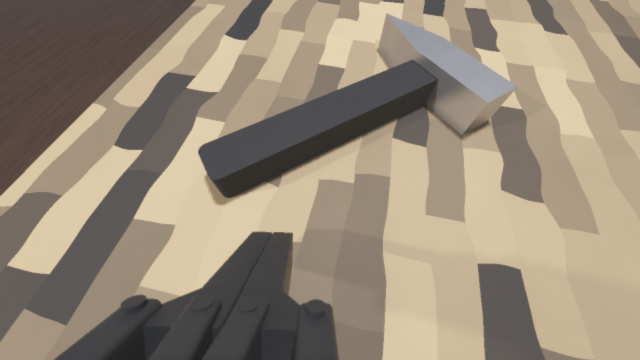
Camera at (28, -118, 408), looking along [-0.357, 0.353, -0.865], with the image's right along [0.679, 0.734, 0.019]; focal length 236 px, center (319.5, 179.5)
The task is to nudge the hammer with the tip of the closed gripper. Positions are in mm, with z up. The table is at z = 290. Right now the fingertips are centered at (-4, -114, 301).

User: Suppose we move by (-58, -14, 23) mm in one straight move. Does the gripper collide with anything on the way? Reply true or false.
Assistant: false
